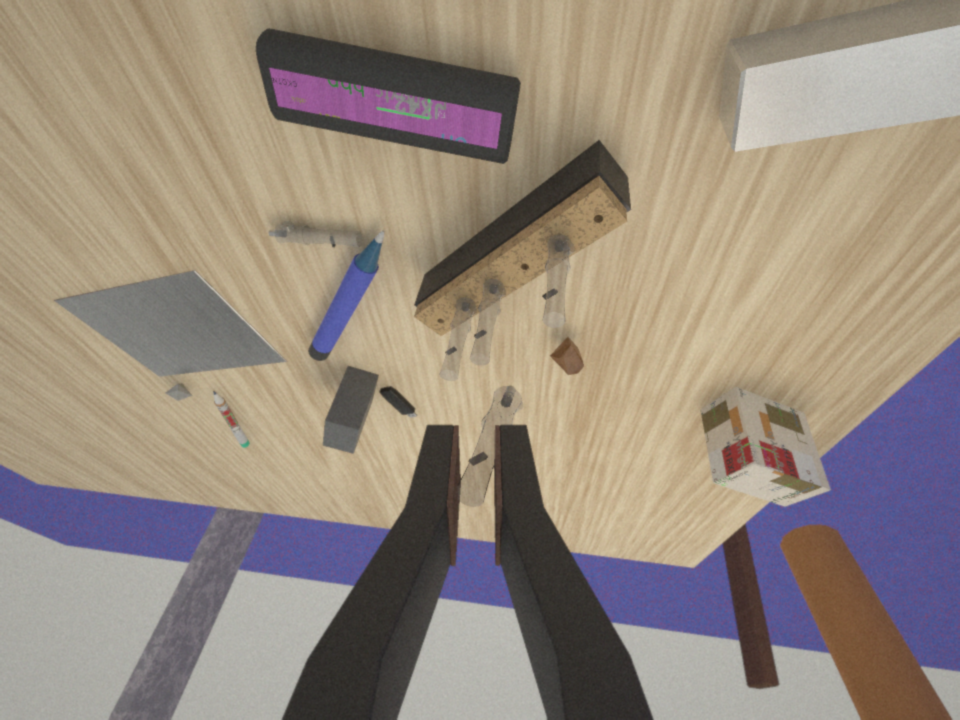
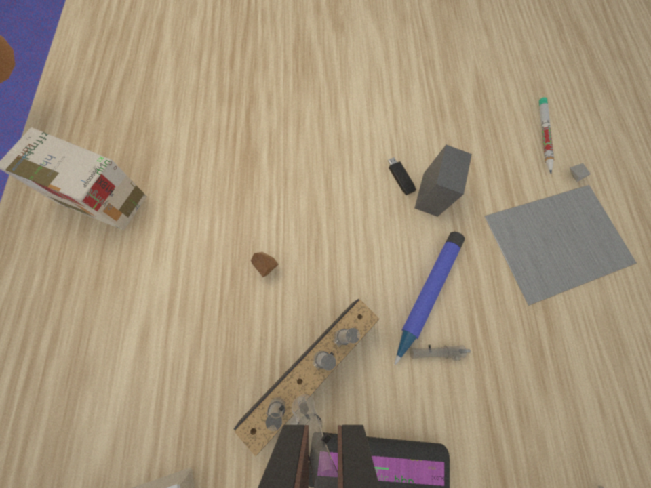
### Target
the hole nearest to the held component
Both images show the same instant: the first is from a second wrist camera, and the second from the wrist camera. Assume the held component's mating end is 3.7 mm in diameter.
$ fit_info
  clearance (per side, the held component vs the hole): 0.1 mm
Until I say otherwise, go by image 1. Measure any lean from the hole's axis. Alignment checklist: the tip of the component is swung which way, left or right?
right
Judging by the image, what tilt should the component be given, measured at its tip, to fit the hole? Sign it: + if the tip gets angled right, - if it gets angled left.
-9°
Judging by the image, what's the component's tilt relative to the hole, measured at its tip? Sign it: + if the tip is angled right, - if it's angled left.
9°
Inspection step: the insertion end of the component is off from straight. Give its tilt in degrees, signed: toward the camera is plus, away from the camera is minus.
-18°
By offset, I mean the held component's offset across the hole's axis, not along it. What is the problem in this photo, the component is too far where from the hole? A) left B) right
B
